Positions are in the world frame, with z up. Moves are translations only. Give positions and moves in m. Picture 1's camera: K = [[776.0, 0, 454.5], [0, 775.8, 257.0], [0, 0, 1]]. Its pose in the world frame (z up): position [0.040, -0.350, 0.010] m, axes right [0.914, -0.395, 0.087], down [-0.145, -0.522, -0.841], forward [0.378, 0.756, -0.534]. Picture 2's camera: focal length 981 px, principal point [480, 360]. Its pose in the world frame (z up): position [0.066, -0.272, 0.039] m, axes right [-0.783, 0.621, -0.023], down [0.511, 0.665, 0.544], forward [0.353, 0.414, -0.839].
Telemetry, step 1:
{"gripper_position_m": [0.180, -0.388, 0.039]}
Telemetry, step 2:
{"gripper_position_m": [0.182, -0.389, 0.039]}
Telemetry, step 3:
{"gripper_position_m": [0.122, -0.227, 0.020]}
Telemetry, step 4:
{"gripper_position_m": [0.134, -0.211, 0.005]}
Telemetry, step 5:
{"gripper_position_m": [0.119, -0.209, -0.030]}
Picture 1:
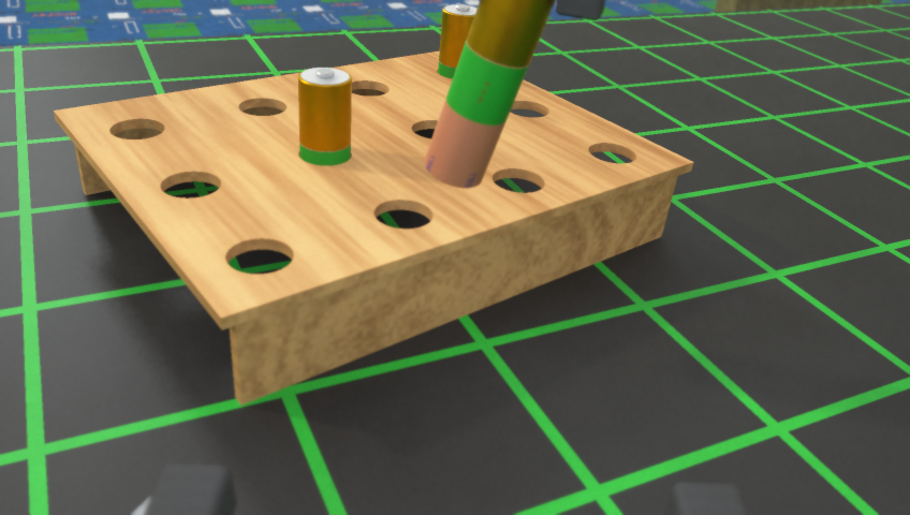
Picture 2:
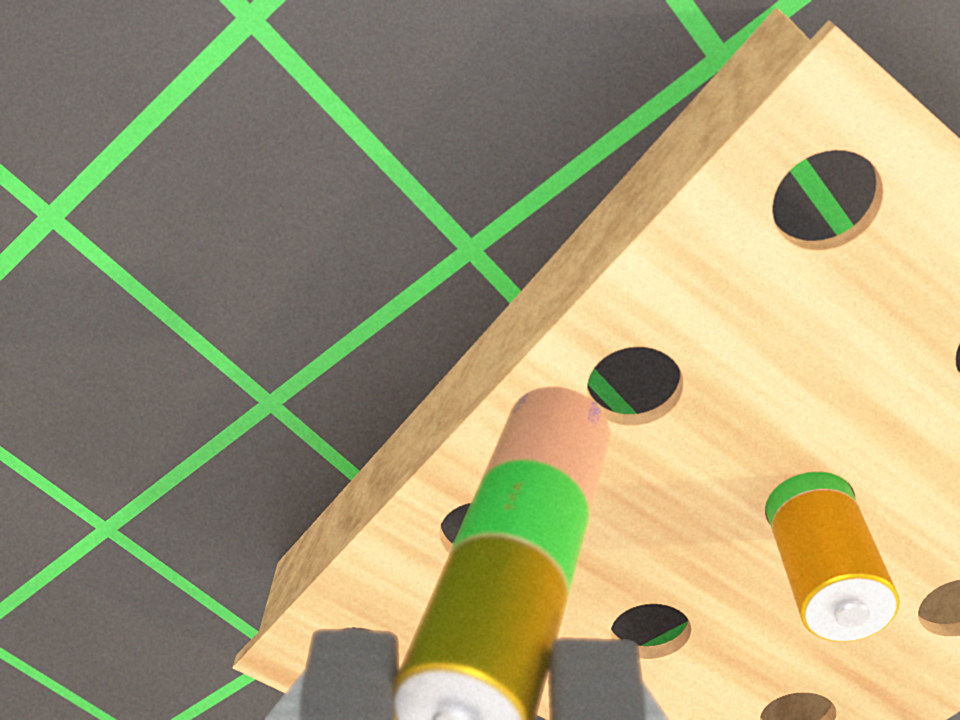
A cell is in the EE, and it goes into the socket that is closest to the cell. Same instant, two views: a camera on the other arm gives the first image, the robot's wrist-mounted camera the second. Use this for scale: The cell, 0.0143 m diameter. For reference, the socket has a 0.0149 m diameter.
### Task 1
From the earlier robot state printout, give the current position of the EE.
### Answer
[0.119, -0.209, -0.030]

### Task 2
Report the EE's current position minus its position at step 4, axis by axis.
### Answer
[-0.015, 0.002, -0.035]
